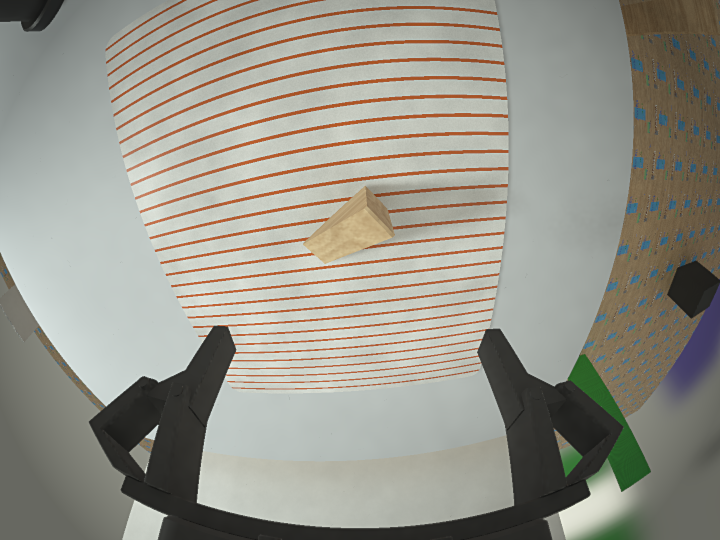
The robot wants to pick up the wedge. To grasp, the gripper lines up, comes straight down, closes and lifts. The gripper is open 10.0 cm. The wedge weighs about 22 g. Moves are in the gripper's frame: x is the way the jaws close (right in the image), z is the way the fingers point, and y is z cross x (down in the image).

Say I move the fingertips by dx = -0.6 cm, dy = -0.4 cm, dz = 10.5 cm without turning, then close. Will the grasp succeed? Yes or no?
Yes

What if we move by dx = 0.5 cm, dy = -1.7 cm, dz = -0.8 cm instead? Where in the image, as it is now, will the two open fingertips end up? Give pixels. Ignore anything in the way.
(225, 320) and (514, 321)

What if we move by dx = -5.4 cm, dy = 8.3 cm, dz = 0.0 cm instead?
(198, 420) and (349, 438)
